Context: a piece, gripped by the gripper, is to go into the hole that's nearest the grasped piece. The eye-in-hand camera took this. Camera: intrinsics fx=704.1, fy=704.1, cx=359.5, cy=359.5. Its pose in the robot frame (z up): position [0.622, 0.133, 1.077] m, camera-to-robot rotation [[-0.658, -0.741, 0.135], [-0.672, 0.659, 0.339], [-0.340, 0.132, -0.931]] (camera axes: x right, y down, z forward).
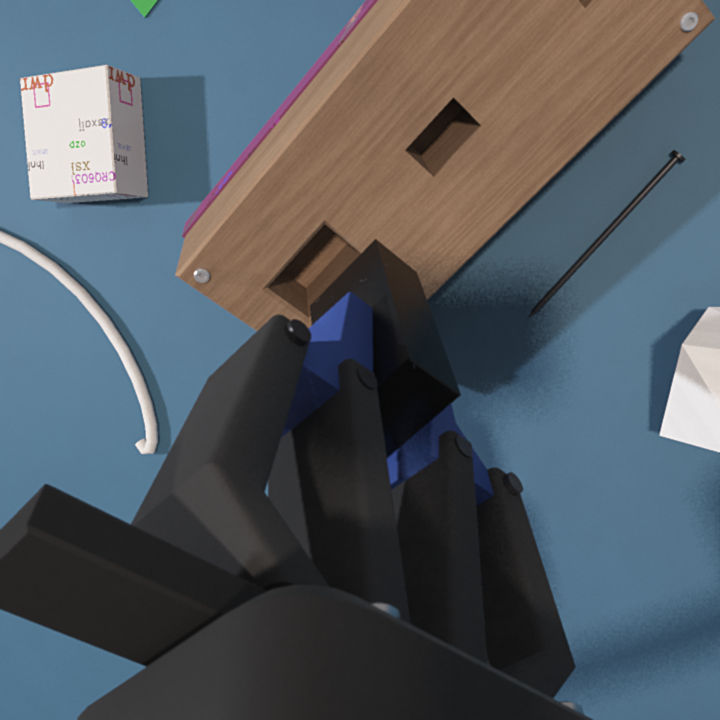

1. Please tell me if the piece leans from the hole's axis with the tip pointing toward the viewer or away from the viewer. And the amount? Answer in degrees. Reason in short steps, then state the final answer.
Tip at (362, 288)
30 mm back along its center line: (378, 359)
If it were straight, that would be at (378, 353)
The difference has a component of 6.3 px away from the viewer
At about 3.97 px/mm, that's 6.3 / 3.97 = 1.6 mm
Its rear end leans asin(1.6 / 30) = 3° that way, so its tip points toward the viewer
=> toward, 3 degrees
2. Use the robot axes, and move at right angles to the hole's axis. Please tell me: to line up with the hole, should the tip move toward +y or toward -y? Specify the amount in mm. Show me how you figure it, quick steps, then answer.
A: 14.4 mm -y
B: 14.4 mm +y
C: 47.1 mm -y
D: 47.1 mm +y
Move to the right ≈ -11.4 mm, along [-0.52, -0.77, -0.37]
Move away from the viewer ≈ 9.0 mm, along [-0.63, 0.63, -0.45]
y: -11.4 × -0.77 + 9.0 × 0.63 = 14.4 mm
=> B
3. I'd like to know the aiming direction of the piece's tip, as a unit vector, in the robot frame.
[0.61, -0.04, -0.79]
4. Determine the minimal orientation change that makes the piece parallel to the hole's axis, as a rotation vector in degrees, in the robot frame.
[2, 2, 1]
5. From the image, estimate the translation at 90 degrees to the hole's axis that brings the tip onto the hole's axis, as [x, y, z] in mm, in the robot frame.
[0.3, 14.5, 0.2]
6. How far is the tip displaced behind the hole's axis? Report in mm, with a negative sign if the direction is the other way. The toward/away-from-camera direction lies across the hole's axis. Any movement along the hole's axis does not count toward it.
-9.0
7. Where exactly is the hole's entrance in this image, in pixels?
(316, 274)
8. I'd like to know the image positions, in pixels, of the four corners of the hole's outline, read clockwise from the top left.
(324, 225), (366, 259), (309, 319), (267, 289)
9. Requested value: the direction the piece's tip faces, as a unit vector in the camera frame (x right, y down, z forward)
[-0.11, -0.58, 0.81]
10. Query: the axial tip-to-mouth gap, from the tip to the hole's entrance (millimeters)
31.0 mm
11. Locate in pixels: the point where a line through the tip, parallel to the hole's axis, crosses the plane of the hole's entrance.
(350, 239)
